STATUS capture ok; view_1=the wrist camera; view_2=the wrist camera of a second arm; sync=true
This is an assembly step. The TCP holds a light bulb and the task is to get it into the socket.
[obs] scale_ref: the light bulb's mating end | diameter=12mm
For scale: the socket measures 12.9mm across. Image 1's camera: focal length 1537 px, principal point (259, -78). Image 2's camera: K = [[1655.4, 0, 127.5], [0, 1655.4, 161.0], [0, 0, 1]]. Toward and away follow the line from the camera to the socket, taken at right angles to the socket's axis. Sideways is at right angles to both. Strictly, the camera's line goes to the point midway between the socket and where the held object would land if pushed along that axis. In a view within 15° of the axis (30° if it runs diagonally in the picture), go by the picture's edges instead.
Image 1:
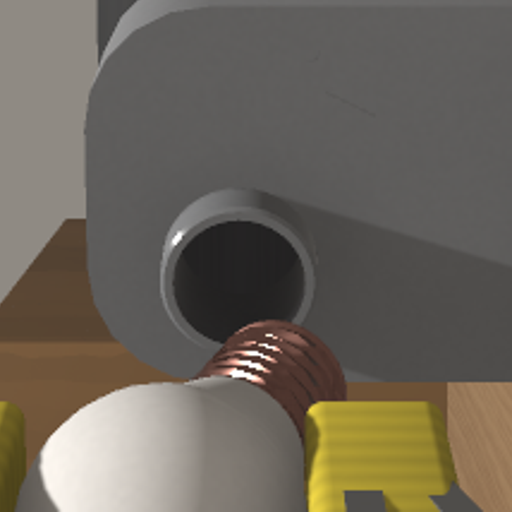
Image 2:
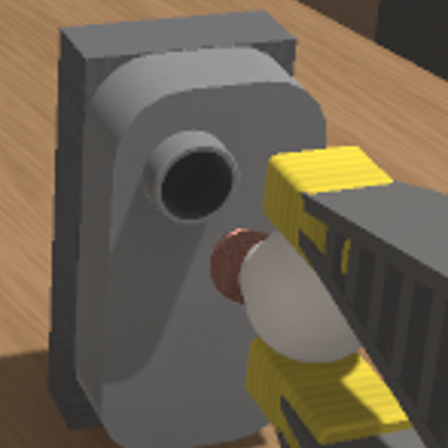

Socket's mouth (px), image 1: (239, 283)
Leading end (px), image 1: (283, 383)
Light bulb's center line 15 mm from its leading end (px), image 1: (216, 469)
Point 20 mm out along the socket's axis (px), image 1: (236, 383)
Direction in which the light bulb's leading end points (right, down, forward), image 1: [0.35, -0.15, 0.92]
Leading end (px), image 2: (242, 264)
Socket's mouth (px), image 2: (197, 185)
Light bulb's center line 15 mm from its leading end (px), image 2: (284, 279)
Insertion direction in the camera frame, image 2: [-0.34, -0.44, 0.84]
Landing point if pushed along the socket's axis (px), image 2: (195, 206)
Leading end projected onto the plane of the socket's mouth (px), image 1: (280, 284)
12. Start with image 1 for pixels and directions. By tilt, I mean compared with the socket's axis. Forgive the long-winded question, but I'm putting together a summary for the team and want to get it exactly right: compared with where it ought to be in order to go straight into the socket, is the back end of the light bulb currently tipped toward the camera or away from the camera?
Toward
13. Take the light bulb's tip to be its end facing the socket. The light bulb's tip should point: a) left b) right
a
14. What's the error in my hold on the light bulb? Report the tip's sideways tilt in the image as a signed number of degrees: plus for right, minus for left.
20°
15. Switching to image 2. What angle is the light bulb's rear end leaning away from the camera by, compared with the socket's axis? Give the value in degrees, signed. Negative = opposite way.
-16
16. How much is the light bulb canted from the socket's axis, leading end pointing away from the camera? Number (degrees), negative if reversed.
16
